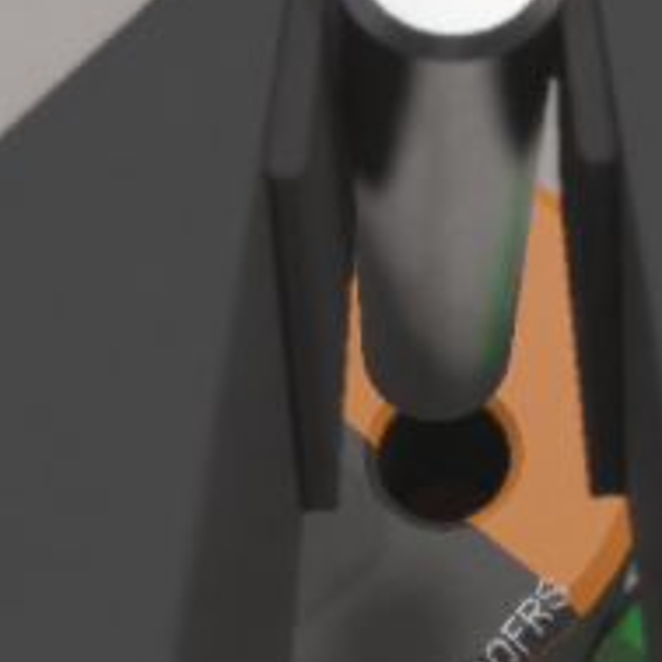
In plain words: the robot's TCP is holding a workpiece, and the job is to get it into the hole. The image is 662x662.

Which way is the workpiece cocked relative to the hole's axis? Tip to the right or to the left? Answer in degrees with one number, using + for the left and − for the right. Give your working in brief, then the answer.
Tip at [436, 352]
30 mm back along its center line: [442, 183]
If it were straight, that would be at [423, 160]
The difference has a component of 17.5 px to the right
At about 19.83 px/mm, that's 17.5 / 19.83 = 0.9 mm
Its tail end leans asin(0.9 / 30) = 2° that way, so its tip points to the left
Final answer: 2
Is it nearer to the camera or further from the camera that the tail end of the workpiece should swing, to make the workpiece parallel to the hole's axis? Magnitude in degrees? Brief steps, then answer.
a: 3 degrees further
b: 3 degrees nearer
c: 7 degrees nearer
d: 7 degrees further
If it were straight, the workpiece would be seen about 19° from end-on
It's seen about 16° from end-on
Its tail end leans 19 - 16 = 3° nearer to the camera, so its tip points further from the camera
Final answer: a
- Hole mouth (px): [443, 453]
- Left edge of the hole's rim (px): [375, 457]
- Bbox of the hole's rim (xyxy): [375, 388, 511, 520]
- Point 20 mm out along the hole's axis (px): [437, 365]
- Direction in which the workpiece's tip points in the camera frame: [-0.03, 0.36, 0.93]
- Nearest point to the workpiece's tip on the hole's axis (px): [436, 352]
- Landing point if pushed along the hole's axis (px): [442, 452]
